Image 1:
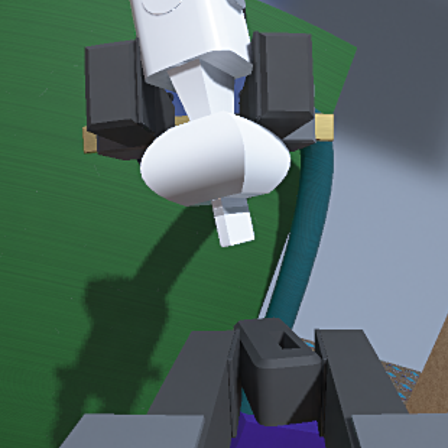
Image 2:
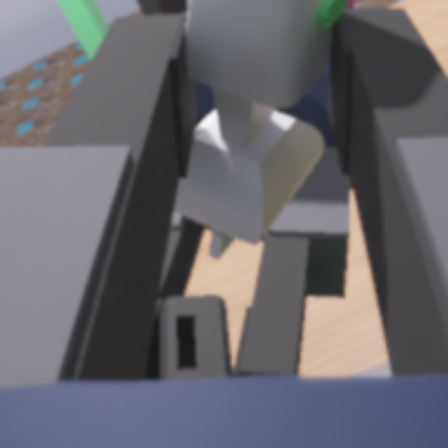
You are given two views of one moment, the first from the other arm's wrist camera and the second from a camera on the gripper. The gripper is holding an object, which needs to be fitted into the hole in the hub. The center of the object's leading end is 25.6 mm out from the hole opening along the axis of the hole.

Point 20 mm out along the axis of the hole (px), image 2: [178, 279]
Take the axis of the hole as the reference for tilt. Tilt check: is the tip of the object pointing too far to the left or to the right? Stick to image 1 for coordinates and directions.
right
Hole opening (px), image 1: [283, 339]
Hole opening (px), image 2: [186, 341]
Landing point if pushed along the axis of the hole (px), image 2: [233, 320]
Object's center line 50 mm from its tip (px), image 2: [262, 26]
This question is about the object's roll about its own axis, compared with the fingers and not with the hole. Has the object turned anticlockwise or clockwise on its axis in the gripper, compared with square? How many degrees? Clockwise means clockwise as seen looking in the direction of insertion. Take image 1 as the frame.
Clockwise, 25°
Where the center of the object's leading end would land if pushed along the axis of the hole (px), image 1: [243, 349]
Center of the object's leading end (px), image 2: [229, 239]
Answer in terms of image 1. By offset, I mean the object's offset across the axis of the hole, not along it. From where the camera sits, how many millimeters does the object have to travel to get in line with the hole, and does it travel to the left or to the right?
10 mm, to the right
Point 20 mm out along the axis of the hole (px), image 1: [281, 261]
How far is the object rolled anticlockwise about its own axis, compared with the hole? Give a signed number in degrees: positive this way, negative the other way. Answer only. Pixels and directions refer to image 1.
-31
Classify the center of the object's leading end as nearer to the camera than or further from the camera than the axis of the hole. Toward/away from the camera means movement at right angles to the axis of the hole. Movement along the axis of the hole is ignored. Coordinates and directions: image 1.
Nearer
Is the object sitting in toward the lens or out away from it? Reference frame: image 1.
in
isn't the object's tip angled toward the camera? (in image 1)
yes
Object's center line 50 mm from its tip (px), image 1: [196, 44]
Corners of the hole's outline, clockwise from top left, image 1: [268, 332], [283, 330], [300, 347], [282, 349]
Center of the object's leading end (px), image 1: [238, 243]
